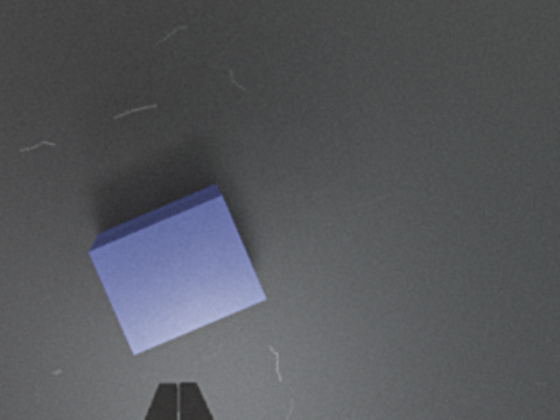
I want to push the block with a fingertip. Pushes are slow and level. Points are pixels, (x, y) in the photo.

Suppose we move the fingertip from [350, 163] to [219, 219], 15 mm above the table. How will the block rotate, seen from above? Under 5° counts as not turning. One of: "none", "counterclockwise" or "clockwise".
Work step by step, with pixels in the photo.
In the photo, it goes mostly left.
The center of mass is at [177, 264].
The push's line passes above the center of mass.
Pushing left, above the center of mass, turns it counterclockwise.
Answer: counterclockwise
